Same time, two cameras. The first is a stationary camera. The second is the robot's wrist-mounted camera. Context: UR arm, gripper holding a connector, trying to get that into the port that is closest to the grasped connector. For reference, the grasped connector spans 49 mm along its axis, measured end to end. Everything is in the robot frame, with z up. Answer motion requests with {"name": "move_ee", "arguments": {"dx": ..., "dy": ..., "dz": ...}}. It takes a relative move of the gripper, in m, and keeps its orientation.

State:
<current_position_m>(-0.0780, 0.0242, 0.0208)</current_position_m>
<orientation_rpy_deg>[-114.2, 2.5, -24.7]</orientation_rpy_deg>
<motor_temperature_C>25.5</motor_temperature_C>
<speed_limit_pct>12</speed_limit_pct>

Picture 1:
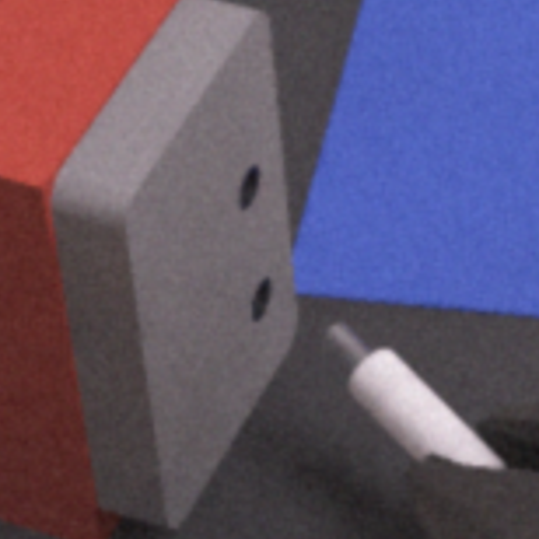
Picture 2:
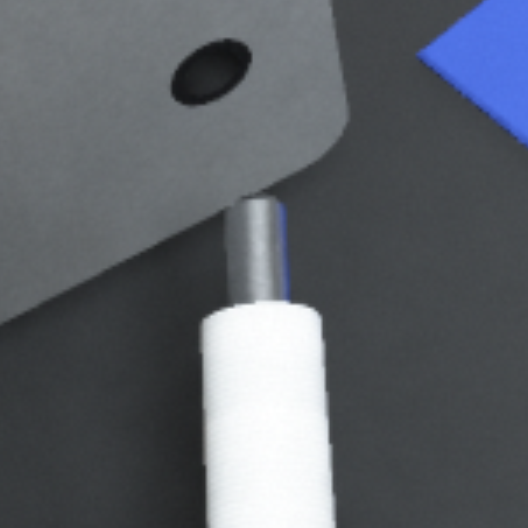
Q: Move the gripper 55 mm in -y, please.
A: {"name": "move_ee", "arguments": {"dx": 0.0000, "dy": -0.0550, "dz": 0.0000}}
